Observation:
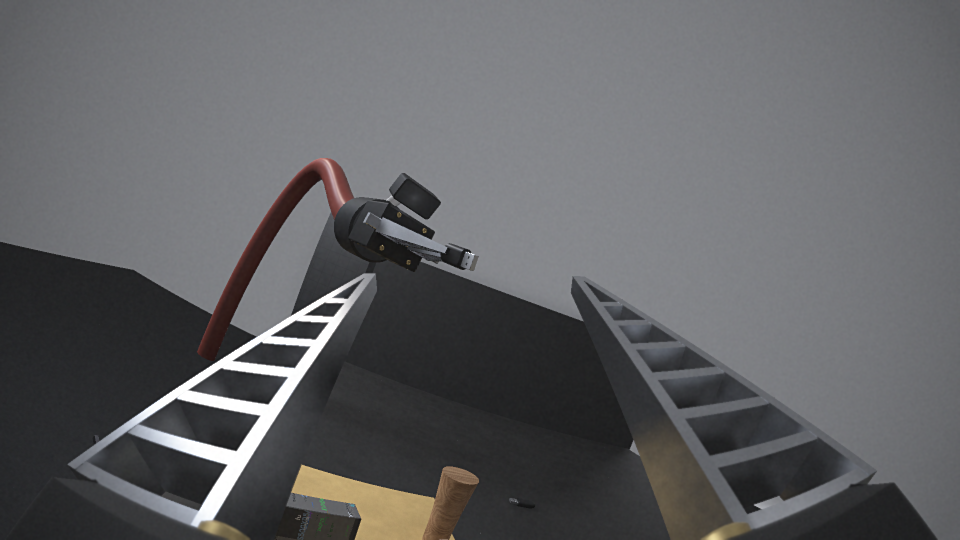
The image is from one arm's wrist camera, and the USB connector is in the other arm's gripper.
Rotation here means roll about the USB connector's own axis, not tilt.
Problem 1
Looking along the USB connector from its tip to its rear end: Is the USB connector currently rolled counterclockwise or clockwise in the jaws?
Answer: Counterclockwise
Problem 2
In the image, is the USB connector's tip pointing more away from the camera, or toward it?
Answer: Toward
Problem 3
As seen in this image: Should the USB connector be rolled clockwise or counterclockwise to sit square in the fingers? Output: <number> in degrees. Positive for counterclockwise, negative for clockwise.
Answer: -11
